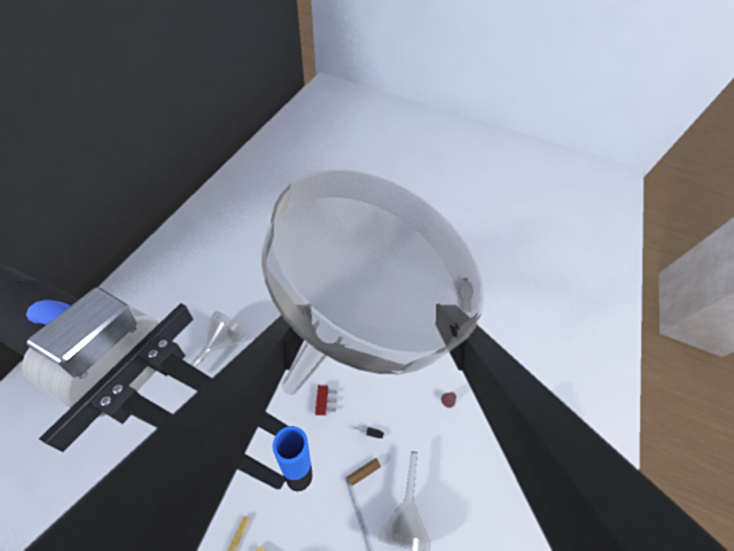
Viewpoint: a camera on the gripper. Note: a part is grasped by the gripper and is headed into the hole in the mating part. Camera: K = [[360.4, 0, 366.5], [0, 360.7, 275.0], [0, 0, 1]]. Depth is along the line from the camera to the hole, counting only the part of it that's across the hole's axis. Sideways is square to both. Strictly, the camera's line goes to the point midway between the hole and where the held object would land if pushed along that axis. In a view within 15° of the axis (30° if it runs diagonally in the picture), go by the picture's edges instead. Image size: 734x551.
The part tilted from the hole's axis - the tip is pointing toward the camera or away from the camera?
away
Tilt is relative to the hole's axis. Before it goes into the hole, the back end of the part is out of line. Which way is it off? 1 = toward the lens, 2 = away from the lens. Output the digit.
1
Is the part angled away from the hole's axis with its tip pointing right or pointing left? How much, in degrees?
left, 17 deg
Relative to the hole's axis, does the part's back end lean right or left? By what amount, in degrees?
right, 17 deg
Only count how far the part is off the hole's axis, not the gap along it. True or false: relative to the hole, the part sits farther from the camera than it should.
True
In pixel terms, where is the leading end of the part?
[291, 385]
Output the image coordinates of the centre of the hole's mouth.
[290, 443]
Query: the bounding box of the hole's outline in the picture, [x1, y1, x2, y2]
[275, 429, 304, 459]
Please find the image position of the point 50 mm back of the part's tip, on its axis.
[328, 331]
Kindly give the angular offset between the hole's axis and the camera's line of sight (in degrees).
16 deg
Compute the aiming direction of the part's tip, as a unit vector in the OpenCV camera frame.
[-0.40, 0.57, 0.71]
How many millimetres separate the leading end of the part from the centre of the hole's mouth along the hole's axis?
29 mm
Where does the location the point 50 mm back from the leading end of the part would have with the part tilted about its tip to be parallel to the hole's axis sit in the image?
[278, 321]
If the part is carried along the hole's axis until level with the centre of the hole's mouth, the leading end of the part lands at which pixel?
[295, 409]
